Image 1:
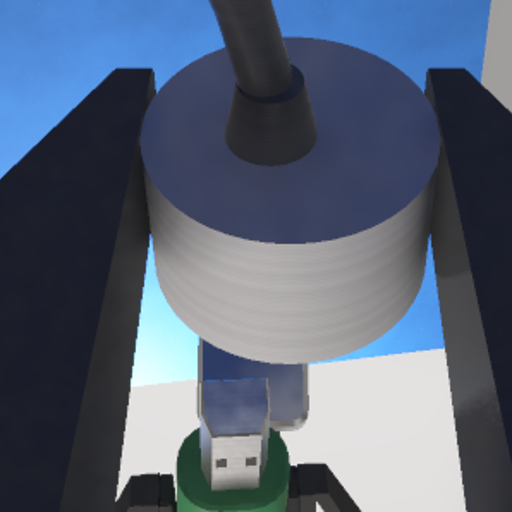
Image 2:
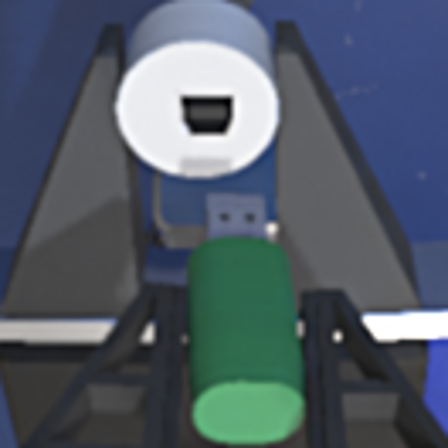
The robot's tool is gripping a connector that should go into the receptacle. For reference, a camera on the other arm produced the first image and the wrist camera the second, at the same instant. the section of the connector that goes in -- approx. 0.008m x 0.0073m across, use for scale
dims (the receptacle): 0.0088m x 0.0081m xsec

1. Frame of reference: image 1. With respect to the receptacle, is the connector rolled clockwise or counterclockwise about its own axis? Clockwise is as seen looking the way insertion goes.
Clockwise
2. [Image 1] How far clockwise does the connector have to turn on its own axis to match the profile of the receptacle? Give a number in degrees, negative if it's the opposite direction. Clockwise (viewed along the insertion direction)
-5
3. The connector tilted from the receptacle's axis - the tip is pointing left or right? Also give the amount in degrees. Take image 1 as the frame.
Right, 3°
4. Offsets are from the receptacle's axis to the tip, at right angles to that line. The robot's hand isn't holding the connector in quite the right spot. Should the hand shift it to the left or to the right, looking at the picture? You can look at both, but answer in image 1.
It should shift it to the right.
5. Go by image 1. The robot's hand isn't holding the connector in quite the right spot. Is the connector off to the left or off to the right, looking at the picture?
It's off to the left.
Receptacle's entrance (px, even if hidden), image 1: (272, 252)
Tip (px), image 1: (235, 406)
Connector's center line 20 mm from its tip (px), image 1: (232, 495)
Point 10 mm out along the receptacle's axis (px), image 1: (273, 316)
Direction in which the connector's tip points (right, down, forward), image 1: [0.06, -0.80, -0.60]
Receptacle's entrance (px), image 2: (207, 115)
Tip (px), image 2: (233, 213)
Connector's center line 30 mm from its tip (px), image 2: (244, 360)
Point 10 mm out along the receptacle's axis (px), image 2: (205, 149)
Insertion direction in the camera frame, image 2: [-0.01, -0.47, 0.88]
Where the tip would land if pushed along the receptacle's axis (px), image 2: (235, 107)
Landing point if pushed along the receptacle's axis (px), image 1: (226, 240)
